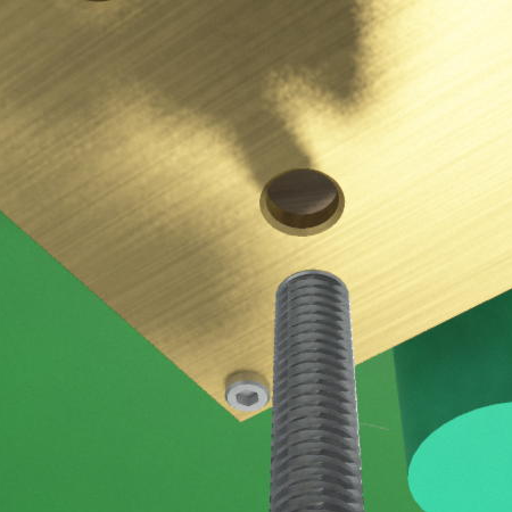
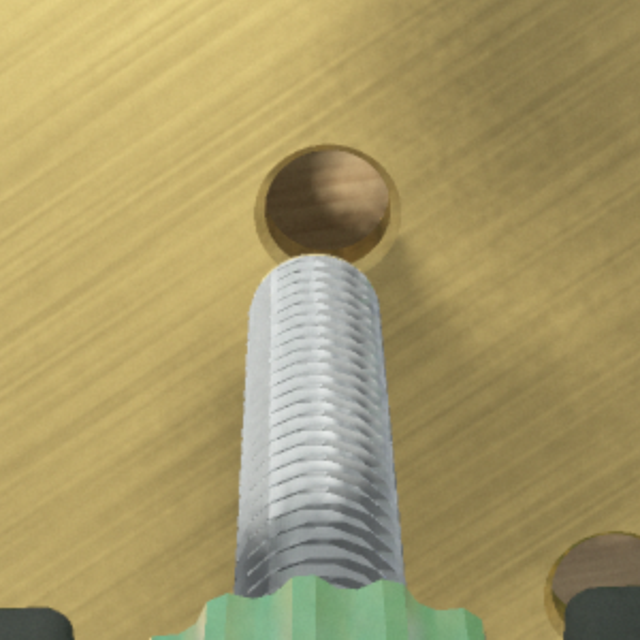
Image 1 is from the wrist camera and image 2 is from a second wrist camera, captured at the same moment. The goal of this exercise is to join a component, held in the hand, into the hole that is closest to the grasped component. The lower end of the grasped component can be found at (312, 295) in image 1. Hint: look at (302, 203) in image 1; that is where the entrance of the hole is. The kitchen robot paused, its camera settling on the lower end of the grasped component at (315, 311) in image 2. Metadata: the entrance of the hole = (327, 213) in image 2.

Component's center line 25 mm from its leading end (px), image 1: (316, 500)
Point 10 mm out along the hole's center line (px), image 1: (302, 258)
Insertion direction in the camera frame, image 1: [-0.04, -0.57, 0.82]
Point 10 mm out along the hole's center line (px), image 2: (330, 280)
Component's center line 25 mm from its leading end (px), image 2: (320, 579)
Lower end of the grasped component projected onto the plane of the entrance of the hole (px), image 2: (313, 204)
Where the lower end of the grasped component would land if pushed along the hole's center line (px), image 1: (310, 207)

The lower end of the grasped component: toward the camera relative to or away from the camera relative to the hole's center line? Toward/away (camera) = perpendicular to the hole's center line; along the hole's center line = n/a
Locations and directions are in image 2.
Toward

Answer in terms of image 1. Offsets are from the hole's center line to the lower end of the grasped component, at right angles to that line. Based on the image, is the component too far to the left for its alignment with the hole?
No

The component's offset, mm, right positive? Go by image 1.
1.0 mm
